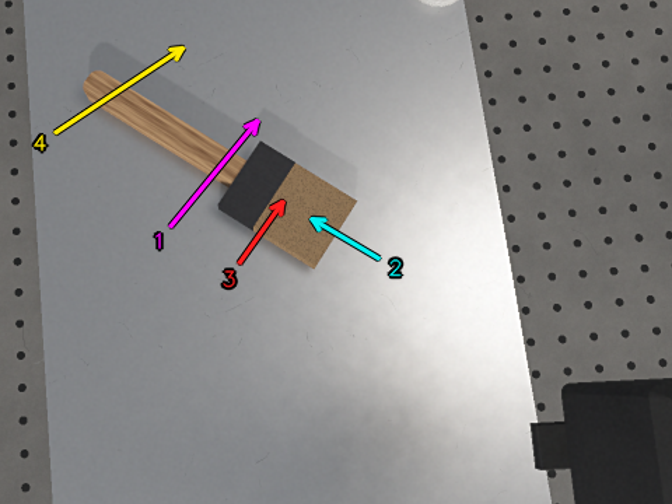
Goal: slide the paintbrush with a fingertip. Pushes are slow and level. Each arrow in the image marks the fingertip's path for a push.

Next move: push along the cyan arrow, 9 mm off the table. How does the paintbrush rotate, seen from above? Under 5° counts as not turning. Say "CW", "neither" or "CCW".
neither
